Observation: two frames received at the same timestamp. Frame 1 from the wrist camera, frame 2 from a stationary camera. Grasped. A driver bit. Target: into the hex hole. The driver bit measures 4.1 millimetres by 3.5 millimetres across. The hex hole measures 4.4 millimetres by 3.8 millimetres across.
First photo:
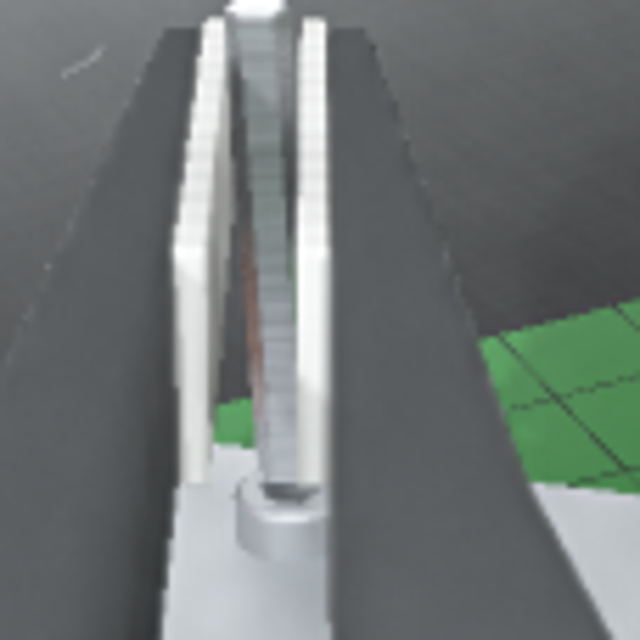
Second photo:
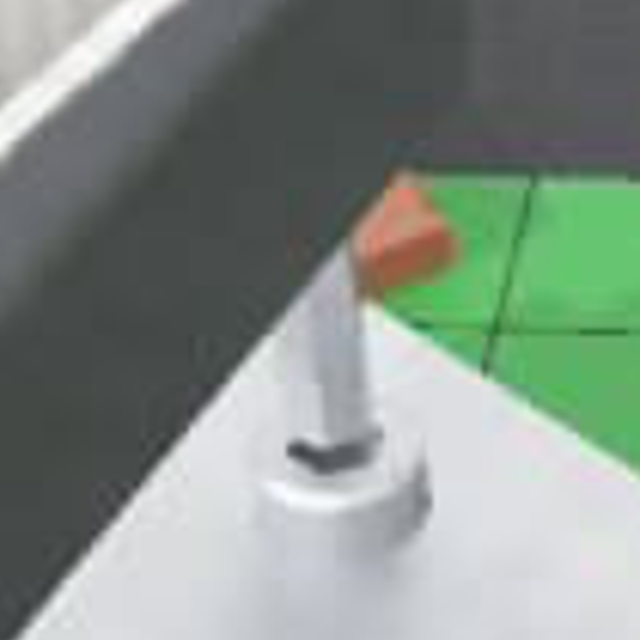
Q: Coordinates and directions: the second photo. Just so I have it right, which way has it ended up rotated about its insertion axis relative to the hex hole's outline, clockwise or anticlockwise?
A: Anticlockwise

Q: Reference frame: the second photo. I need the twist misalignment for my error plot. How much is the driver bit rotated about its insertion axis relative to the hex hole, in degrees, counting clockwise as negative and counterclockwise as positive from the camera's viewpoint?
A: 15°
